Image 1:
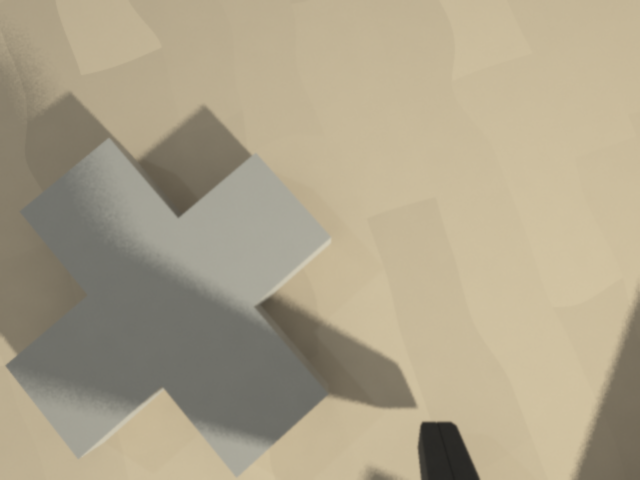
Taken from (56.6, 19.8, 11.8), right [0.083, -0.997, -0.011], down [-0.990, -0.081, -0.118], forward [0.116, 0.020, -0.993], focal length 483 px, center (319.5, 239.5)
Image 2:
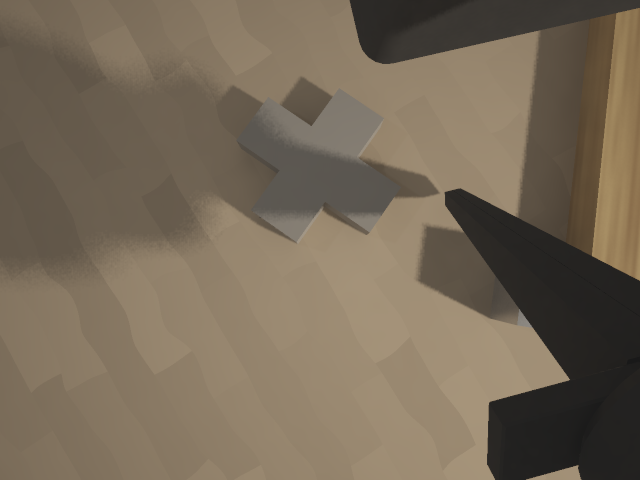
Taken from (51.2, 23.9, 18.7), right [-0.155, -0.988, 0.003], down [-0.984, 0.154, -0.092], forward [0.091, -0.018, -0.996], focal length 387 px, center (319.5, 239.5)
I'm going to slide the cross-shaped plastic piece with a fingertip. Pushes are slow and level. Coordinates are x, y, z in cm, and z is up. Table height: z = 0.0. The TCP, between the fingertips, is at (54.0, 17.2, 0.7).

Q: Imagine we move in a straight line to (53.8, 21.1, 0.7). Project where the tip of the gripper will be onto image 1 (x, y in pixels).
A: (256, 422)

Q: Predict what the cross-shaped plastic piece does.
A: It slides, and turns clockwise by about 10° (seen from above).

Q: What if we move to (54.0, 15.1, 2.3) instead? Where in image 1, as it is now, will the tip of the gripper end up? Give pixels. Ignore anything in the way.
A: (565, 462)

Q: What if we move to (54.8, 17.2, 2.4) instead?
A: (458, 405)

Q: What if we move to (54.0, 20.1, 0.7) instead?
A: (303, 418)

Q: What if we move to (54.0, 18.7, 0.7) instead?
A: (365, 423)
